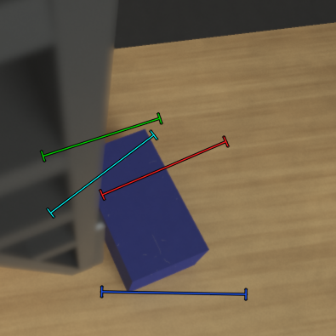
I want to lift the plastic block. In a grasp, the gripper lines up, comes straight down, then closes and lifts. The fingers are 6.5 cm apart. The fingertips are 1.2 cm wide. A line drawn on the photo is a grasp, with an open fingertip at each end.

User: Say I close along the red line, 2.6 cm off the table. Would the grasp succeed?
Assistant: No
